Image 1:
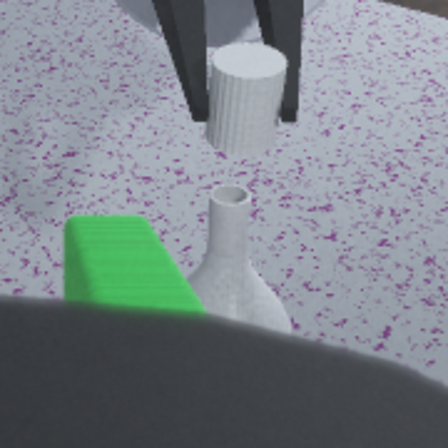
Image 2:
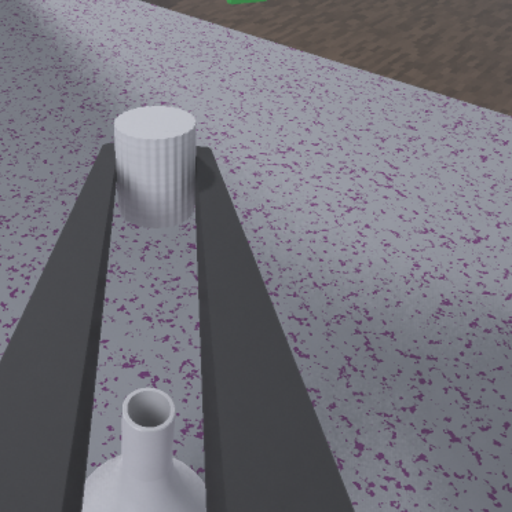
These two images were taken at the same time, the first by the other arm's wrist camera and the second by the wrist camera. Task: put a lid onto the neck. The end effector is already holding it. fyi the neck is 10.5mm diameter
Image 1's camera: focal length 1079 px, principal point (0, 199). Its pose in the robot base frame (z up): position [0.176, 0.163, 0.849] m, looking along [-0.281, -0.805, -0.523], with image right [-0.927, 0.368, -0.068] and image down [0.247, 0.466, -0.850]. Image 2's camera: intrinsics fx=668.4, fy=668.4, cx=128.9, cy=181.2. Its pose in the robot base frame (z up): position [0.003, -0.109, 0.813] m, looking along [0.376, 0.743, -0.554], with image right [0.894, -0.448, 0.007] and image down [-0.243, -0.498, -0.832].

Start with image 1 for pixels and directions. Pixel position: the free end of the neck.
(229, 194)

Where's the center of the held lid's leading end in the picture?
(240, 136)

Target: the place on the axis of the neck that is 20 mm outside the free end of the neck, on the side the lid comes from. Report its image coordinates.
(233, 124)

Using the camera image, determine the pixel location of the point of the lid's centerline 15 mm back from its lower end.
(247, 76)

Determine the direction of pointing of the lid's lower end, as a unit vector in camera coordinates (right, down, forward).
[0.03, 0.81, 0.59]

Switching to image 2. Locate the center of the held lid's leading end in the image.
(156, 207)

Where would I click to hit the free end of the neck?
(148, 408)

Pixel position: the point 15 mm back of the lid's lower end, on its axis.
(155, 140)

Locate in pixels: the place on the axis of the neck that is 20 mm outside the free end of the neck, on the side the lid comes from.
(151, 336)

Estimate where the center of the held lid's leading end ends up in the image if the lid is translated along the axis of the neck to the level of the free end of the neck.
(152, 316)

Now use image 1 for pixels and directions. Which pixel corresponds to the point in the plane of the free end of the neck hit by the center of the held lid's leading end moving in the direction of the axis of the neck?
(233, 250)

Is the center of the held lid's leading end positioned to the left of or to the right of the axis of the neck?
right

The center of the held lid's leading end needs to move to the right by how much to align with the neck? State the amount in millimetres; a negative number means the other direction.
-2

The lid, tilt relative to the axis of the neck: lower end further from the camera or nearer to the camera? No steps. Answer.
further

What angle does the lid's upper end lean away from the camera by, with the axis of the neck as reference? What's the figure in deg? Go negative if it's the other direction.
-4

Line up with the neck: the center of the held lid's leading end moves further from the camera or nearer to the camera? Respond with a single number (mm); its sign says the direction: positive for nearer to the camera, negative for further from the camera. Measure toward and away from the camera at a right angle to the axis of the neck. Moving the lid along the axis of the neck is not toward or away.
-25

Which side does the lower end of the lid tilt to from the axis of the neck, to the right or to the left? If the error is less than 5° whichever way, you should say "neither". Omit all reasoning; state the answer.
neither

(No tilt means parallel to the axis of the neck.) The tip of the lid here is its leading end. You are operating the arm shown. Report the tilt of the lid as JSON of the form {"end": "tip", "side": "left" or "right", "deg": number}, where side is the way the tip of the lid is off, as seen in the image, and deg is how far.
{"end": "tip", "side": "left", "deg": 3}

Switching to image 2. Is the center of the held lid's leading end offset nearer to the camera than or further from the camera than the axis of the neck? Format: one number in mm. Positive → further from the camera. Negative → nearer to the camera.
25

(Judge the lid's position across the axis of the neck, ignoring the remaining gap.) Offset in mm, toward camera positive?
-25 mm
